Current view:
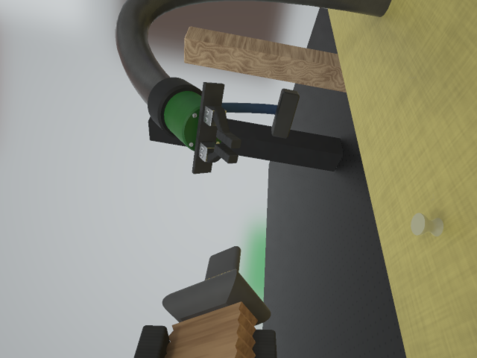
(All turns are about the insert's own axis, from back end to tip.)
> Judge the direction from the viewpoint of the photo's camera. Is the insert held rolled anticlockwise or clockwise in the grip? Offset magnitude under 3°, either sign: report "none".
anticlockwise
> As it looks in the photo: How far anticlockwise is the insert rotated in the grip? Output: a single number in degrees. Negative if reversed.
32
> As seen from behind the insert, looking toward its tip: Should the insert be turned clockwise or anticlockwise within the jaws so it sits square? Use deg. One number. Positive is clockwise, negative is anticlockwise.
32
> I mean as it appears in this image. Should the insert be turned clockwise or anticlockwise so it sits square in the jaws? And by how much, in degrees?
32° clockwise
